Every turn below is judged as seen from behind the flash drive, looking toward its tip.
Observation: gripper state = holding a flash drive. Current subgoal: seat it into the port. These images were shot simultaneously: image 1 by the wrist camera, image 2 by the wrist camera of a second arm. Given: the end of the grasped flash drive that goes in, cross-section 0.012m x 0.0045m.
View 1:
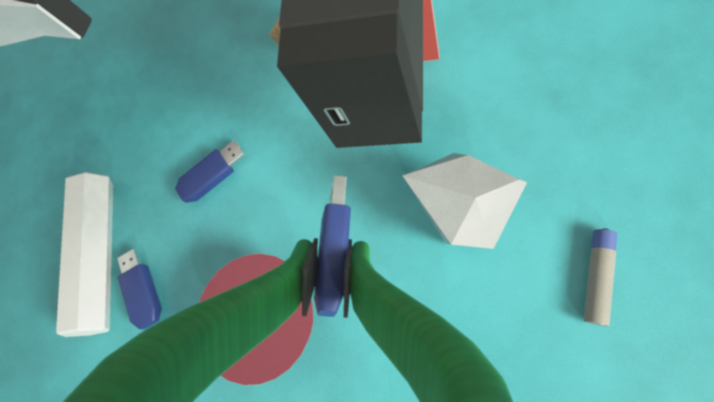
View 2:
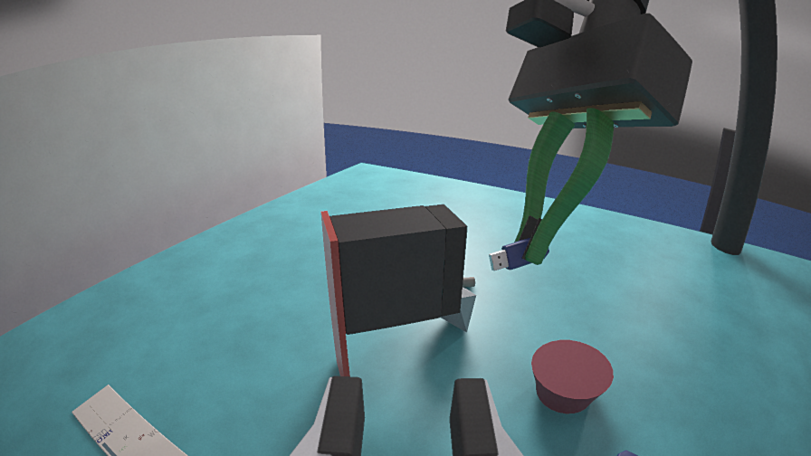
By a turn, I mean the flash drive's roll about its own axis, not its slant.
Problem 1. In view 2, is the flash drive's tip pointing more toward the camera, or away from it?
Toward
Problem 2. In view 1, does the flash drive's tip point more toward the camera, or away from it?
Away
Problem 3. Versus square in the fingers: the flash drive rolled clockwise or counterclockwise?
Clockwise
